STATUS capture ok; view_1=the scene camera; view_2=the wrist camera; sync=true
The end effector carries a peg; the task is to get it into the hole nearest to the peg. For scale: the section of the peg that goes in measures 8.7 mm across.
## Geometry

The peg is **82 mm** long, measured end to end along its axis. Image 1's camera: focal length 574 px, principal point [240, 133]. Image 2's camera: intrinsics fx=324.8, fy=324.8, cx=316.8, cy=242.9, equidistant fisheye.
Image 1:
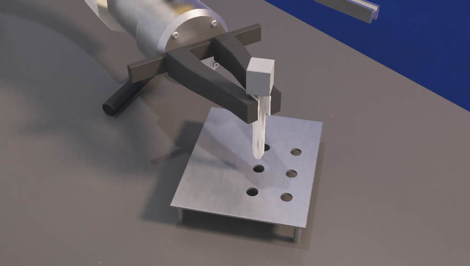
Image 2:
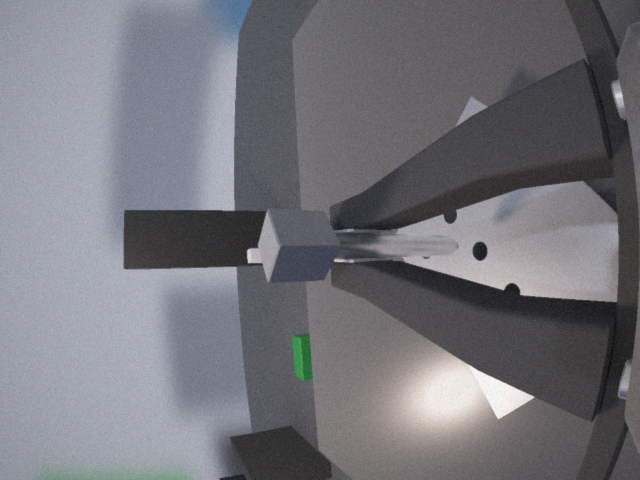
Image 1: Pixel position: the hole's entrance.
[258, 168]
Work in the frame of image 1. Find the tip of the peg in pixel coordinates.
[258, 157]
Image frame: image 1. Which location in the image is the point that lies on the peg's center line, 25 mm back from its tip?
[258, 131]
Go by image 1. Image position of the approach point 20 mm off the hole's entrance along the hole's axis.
[259, 148]
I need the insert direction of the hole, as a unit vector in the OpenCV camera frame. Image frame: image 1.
[-0.01, 0.77, 0.64]
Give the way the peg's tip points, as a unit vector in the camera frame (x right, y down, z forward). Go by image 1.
[0.00, 0.76, 0.65]
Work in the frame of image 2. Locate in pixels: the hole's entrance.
[479, 251]
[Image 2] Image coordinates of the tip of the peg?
[455, 245]
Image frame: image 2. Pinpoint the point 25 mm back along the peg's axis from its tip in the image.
[413, 245]
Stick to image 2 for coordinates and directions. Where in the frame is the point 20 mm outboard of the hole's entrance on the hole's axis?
[452, 252]
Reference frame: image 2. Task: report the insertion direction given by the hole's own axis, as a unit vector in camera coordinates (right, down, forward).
[0.90, -0.01, 0.44]
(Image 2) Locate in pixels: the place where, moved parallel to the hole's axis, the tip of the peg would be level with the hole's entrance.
[475, 244]
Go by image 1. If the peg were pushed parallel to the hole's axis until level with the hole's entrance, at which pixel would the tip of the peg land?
[257, 172]
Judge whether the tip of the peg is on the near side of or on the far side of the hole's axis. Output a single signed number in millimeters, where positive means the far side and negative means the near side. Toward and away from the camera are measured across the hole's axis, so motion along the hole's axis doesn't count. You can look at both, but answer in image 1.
-3.9
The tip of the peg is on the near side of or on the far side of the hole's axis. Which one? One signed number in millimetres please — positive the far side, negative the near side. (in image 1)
-3.9
